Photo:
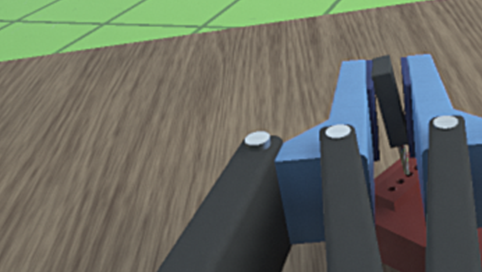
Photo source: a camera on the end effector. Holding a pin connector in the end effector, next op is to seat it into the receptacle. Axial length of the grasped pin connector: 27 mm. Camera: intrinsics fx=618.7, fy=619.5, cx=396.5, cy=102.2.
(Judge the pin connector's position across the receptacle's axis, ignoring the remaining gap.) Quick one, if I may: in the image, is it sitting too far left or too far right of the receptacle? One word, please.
right
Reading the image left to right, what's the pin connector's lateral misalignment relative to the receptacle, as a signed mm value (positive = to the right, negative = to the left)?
+0.7 mm
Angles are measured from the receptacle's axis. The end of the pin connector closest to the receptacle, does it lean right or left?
It leans right.
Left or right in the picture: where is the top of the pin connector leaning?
Left
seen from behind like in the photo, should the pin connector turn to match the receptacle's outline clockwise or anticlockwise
clockwise
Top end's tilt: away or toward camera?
away
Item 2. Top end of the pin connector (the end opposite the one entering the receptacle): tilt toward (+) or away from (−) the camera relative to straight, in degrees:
-10°
